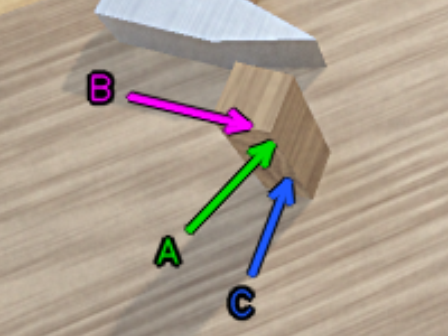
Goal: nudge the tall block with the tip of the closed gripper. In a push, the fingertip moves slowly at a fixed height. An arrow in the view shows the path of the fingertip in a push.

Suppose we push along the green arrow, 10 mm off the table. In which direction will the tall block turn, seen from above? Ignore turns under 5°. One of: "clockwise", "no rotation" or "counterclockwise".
clockwise
